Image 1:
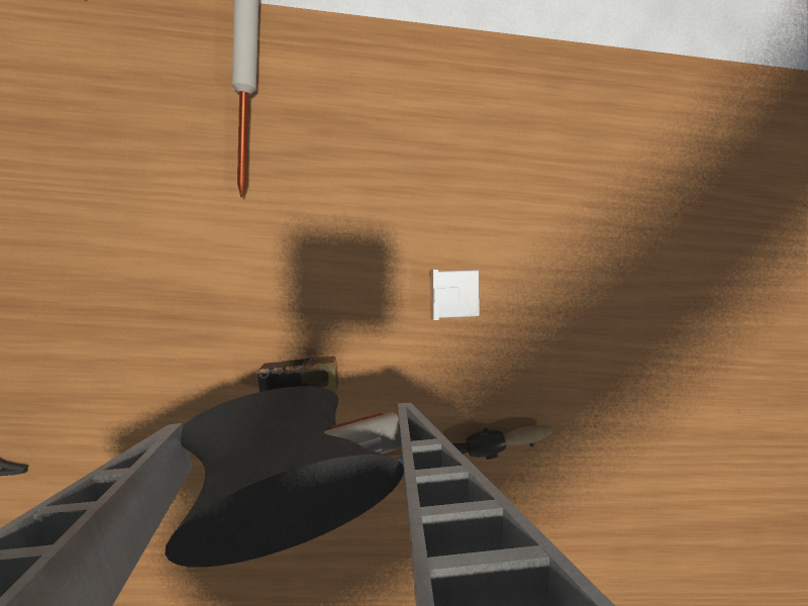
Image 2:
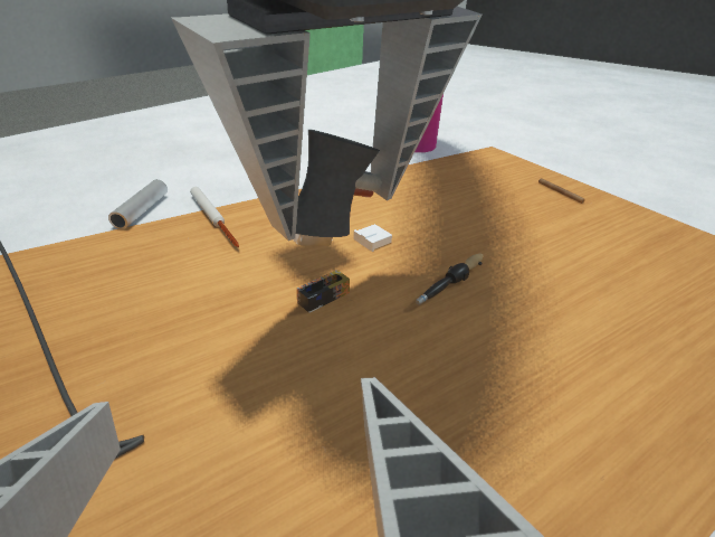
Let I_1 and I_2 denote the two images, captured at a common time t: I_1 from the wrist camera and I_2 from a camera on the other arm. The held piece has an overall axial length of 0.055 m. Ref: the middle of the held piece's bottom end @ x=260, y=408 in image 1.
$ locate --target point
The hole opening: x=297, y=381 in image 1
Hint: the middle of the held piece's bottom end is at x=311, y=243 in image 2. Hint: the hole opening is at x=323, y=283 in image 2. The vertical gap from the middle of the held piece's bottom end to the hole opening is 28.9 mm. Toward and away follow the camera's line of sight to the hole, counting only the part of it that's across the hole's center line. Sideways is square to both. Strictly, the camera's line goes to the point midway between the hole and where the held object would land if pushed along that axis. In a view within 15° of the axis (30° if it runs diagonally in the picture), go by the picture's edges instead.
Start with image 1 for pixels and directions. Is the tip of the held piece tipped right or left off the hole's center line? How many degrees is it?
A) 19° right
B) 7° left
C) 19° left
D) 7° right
C
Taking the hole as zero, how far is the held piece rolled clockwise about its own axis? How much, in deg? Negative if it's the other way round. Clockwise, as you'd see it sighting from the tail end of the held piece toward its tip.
0
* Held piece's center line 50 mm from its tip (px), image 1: x=294, y=492
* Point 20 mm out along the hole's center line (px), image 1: x=287, y=399
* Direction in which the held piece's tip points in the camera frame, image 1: [-0.45, -0.12, 0.88]
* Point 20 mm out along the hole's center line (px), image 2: x=323, y=254
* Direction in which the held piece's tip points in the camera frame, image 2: [-0.34, 0.88, 0.34]
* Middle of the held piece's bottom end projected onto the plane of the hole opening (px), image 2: x=312, y=287
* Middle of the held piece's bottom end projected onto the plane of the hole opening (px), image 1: x=279, y=380
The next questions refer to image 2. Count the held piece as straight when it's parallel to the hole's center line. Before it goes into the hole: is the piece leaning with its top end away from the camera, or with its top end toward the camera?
away
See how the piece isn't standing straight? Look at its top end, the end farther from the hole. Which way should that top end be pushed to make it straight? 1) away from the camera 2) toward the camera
2
